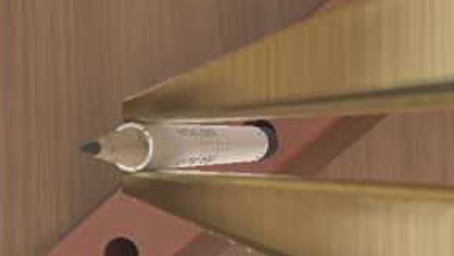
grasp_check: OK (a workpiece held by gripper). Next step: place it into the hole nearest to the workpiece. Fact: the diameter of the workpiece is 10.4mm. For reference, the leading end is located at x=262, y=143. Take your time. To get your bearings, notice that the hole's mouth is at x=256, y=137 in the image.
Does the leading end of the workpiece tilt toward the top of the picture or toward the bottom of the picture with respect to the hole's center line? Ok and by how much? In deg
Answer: 0 degrees
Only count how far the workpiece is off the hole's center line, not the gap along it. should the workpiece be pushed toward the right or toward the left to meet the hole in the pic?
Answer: toward the left
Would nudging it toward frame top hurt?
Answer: No
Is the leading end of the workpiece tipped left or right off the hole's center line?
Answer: Right
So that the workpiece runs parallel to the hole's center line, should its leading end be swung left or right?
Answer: Left
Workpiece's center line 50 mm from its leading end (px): x=202, y=145
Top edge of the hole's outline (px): x=256, y=118
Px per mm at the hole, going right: 3.1
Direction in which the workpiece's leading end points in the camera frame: [0.54, -0.01, 0.84]
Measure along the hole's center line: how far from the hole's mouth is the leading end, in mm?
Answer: Hard to tell from nearly end-on: probably 0 to 28 mm. A look from the side would help.
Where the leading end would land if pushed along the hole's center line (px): x=265, y=143
